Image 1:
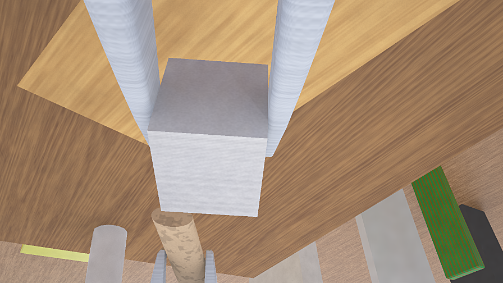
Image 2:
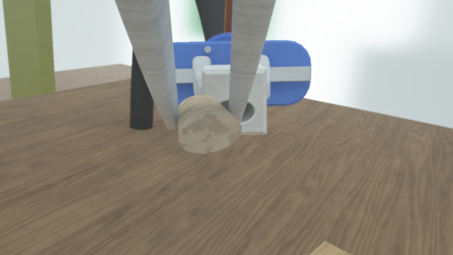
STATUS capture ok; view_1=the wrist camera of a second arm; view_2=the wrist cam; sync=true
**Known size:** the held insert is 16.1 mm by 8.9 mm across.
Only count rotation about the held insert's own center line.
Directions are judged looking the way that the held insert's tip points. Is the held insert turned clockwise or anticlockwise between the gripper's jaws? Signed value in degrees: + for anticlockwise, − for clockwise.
15
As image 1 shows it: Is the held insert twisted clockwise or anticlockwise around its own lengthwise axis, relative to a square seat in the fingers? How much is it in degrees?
Clockwise, 15 degrees
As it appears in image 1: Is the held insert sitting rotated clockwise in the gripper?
Yes
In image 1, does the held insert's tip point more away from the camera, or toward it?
Toward
